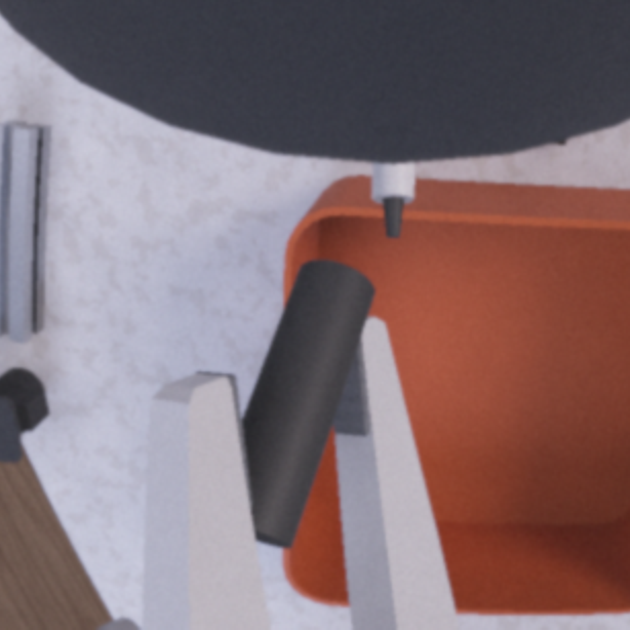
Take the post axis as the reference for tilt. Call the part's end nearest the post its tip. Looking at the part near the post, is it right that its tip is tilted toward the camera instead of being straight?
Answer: No

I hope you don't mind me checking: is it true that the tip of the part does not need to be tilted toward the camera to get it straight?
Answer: No

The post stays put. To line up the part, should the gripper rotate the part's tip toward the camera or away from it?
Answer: Rotate the tip 18.5° toward the camera.

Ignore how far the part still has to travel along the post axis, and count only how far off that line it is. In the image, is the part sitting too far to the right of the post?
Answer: No

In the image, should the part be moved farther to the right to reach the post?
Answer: Yes

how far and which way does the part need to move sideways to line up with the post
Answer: 7.4 mm right

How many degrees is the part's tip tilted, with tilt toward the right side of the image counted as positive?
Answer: 15.8°

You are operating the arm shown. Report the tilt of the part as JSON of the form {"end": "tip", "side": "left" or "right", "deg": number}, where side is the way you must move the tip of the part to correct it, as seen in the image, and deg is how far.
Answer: {"end": "tip", "side": "left", "deg": 15.8}

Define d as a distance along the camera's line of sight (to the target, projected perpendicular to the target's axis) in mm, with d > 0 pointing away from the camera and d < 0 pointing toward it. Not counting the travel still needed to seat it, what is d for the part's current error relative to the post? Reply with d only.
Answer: 4.2
